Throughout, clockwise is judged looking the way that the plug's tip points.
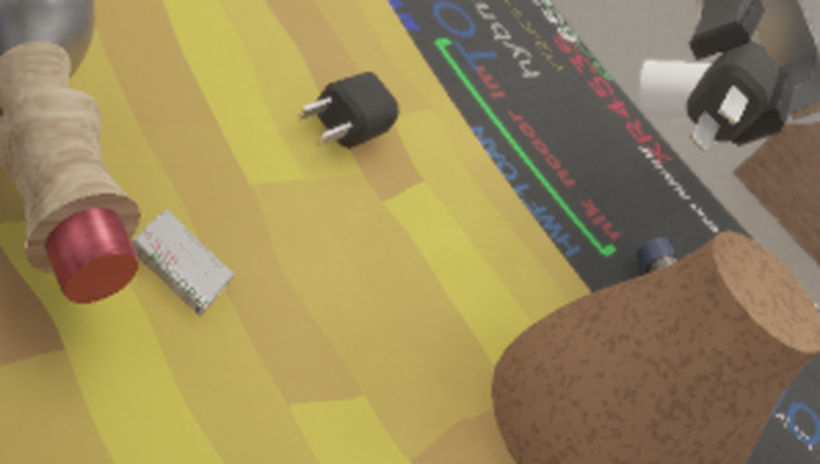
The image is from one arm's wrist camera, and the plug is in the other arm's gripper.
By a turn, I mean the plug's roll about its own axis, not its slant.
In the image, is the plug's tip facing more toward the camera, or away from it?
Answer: Toward
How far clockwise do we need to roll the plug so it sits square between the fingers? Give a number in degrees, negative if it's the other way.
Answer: -24
